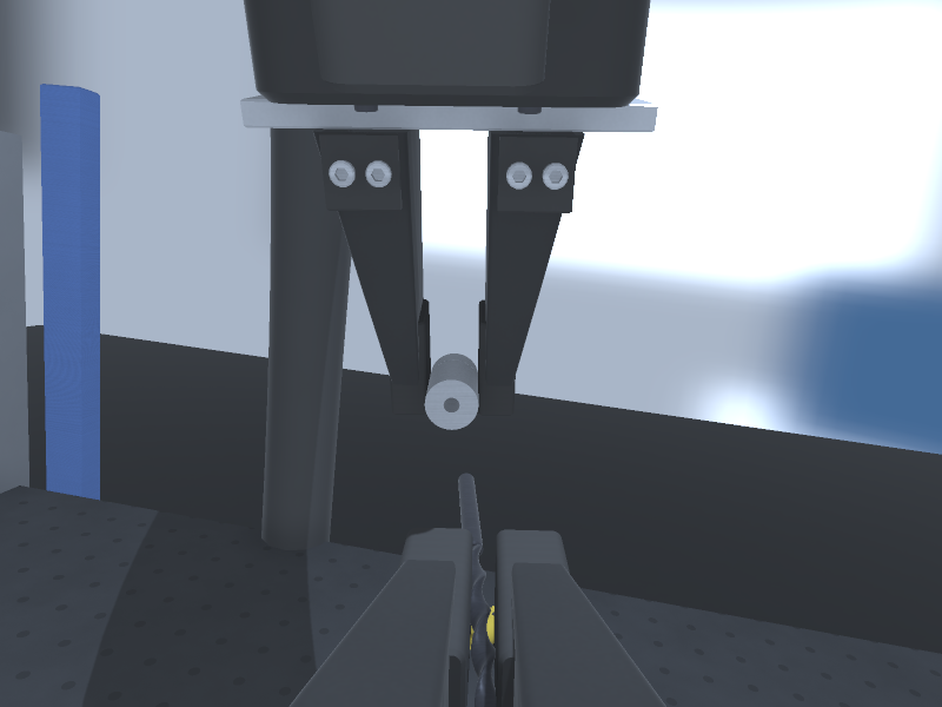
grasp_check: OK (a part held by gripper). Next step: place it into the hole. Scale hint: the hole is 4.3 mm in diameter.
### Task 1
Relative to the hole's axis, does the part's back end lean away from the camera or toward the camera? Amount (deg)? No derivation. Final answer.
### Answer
toward, 4°
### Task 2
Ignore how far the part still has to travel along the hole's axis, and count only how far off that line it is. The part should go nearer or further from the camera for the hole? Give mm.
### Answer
Nearer, 5.4 mm.
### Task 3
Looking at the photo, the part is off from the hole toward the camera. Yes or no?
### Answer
No
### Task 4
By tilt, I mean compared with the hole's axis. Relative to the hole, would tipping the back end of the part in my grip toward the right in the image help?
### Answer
No
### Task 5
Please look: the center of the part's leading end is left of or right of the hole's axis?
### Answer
right
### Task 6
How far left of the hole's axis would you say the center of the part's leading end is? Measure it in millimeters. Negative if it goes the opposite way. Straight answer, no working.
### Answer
-4.7
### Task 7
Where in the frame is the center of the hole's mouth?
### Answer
[451, 405]
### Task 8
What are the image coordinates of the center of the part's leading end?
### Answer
[466, 479]
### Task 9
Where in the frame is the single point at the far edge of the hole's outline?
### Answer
[451, 412]
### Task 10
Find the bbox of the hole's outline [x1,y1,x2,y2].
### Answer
[443, 397, 459, 412]
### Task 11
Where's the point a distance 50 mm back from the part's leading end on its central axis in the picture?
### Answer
[481, 633]
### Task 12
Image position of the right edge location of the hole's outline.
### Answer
[459, 405]
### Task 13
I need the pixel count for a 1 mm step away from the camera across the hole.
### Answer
3.4
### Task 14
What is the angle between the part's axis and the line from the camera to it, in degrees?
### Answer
26°
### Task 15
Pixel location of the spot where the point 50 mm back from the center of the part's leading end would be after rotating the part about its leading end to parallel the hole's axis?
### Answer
[460, 652]
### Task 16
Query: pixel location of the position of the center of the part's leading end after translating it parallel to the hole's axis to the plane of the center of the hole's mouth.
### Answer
[467, 424]
